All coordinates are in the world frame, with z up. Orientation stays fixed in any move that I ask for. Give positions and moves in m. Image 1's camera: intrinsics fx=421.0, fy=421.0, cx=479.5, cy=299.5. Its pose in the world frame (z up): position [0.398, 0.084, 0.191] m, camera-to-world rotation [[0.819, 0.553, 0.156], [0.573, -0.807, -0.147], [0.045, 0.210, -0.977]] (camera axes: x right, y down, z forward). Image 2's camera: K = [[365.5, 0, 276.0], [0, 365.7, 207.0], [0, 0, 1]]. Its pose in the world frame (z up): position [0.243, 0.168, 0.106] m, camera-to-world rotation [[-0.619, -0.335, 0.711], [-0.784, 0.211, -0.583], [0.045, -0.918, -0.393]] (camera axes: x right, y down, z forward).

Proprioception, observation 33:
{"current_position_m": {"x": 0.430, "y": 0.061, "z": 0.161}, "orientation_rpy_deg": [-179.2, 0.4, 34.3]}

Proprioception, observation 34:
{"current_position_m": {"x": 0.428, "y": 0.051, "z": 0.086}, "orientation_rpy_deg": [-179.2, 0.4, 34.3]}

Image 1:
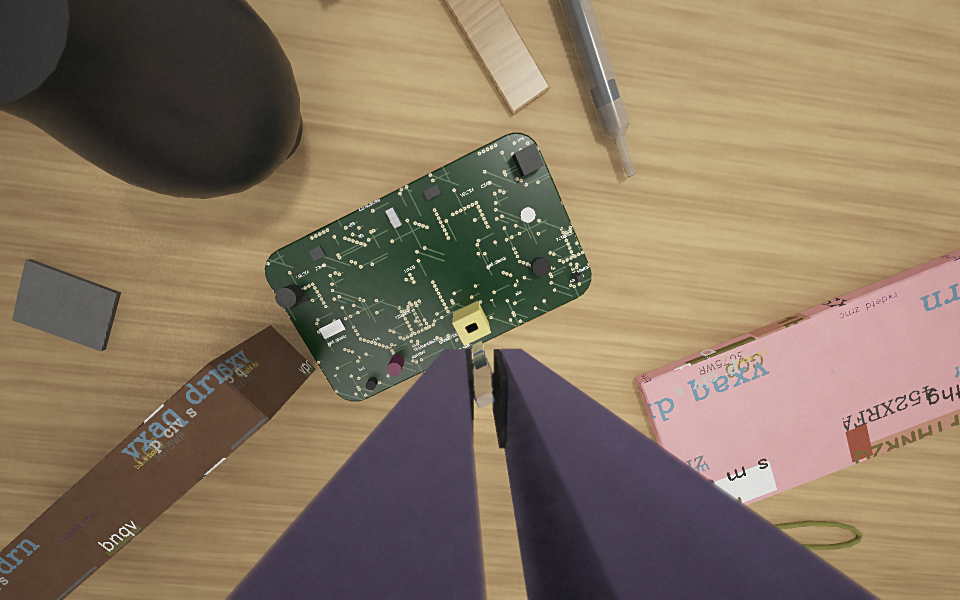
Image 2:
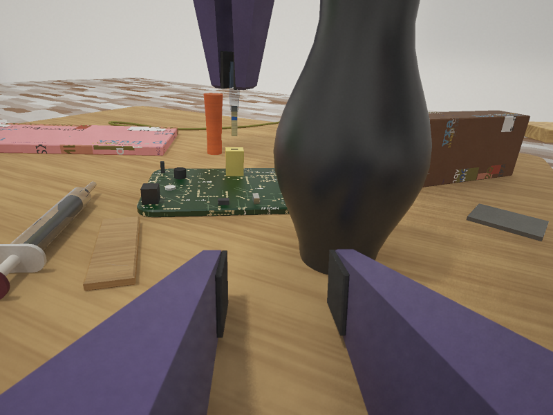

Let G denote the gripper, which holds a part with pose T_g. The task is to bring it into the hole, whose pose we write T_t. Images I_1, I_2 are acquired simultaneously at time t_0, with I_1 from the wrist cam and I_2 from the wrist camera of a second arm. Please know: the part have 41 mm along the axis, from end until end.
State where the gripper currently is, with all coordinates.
{"x": 0.428, "y": 0.051, "z": 0.086}

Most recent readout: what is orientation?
[-179.2, 0.4, 34.3]
